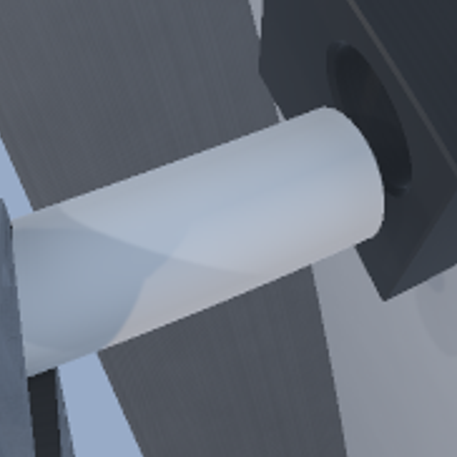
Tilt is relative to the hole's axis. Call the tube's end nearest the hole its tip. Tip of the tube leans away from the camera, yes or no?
Yes

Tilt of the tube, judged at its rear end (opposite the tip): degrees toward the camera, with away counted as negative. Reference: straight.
12°

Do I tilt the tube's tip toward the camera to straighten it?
Yes.

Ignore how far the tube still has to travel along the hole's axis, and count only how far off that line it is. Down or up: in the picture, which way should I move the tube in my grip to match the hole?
up

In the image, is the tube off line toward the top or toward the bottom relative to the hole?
Toward the bottom

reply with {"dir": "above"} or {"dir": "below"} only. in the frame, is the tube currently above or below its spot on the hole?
{"dir": "below"}

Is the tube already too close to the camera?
No

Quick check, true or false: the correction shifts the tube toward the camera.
True

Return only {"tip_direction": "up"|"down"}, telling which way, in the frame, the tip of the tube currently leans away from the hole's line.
{"tip_direction": "down"}
